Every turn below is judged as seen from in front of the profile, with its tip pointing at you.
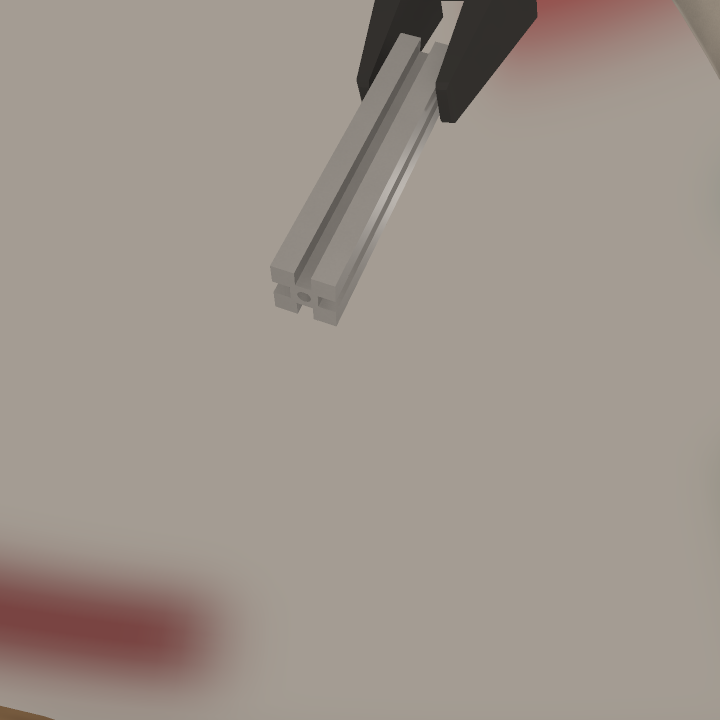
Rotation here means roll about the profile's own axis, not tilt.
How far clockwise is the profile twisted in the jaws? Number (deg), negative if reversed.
13.5
